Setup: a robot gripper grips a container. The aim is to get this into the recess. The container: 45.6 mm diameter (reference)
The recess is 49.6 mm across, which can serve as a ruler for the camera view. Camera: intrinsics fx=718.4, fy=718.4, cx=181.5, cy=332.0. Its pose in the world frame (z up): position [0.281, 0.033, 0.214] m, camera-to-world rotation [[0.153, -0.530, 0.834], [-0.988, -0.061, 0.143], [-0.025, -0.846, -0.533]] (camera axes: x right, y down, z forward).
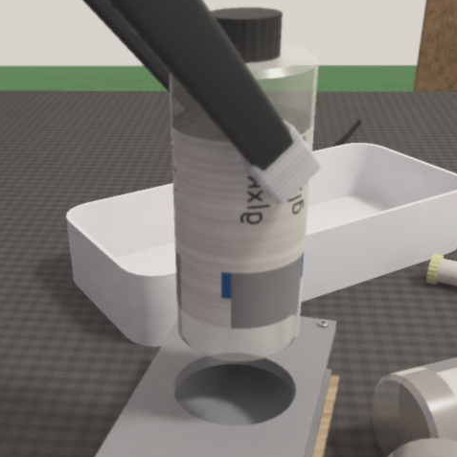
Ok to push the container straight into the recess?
Not yet. Move the container 3 mm away from the viewer. Then push it straight in.
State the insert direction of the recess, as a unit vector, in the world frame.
[0.00, 0.00, -1.00]
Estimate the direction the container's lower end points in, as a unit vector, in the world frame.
[0.00, 0.00, -1.00]
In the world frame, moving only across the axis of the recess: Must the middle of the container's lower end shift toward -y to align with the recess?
no
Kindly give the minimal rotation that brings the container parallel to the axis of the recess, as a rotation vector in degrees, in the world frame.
[0, 0, 0]
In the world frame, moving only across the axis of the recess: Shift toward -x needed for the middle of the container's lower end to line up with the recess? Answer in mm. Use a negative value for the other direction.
-3
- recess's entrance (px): (234, 386)
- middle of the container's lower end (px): (237, 330)
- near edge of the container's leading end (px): (237, 361)
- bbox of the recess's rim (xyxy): [173, 352, 295, 425]
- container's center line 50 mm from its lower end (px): (240, 206)
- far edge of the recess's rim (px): (234, 352)
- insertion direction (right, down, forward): [0.03, 0.85, 0.53]
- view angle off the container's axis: 57.9°
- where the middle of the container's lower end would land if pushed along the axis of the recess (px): (236, 391)
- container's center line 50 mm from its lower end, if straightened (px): (240, 206)
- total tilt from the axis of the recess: 0.0°
